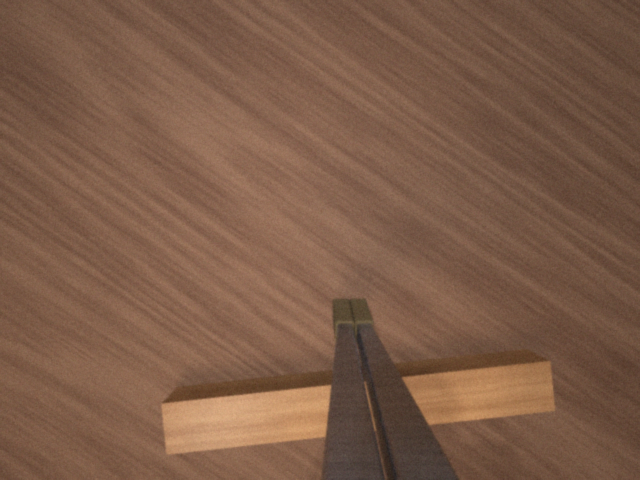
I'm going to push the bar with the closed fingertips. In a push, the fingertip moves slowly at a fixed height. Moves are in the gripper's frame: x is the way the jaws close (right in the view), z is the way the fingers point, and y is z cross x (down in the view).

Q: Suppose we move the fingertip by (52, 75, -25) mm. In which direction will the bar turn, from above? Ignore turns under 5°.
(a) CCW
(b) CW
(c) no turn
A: b

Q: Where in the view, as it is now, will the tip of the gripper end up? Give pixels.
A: (442, 447)

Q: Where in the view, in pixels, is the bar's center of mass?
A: (358, 398)

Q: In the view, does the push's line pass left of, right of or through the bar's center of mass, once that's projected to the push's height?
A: Right of it
